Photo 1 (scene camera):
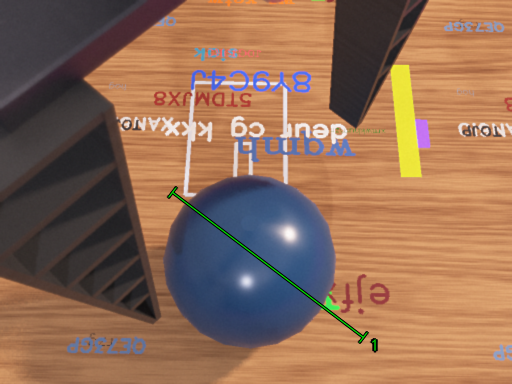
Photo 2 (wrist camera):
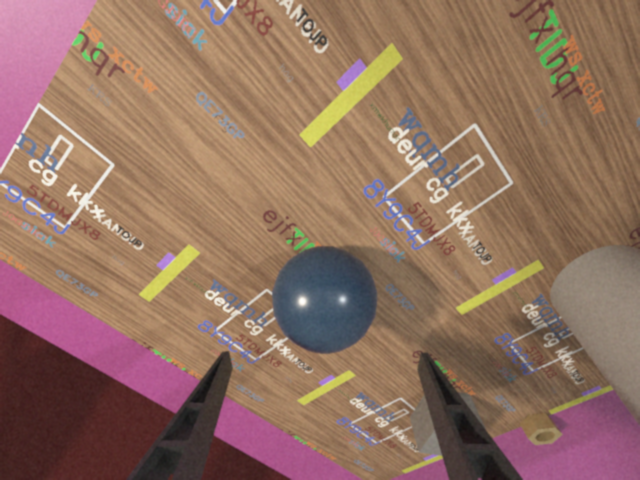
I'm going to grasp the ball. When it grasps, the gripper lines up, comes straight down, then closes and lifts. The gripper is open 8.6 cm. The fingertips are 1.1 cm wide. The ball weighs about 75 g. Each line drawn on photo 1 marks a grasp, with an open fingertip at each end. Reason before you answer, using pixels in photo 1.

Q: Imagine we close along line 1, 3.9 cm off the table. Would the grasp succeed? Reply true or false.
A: Open fingertips: (172, 192) and (363, 337)
Way in: clear.
The fingers overlap it by 2.3 cm from their tips.
Width at the pads: 5.9 cm
Once gripped, the pads press on it about 10° from head-on.
Weight: about 75 g
Center of mass: (249, 260), 0.1 cm horizontally from the middle of where it's gripped
The pads can hold that.
Answer: true
